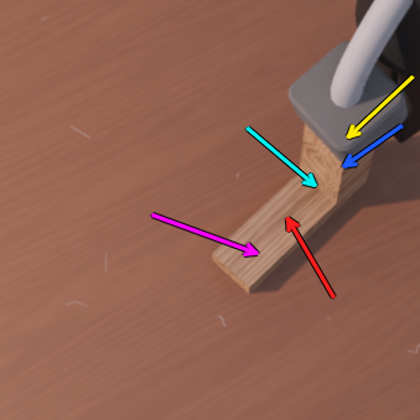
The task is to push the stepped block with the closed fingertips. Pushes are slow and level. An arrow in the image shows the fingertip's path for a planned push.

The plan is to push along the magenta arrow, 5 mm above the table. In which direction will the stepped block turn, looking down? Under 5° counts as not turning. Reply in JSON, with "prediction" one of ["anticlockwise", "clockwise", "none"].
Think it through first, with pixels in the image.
The push goes from [153, 215] to [256, 253].
In the image, it goes mostly right.
The center of mass is at [319, 174]. Projected to the push's height, it's at [317, 191].
The push's line passes below the center of mass.
Pushing right, below the center of mass, turns it counterclockwise.
Answer: {"prediction": "anticlockwise"}
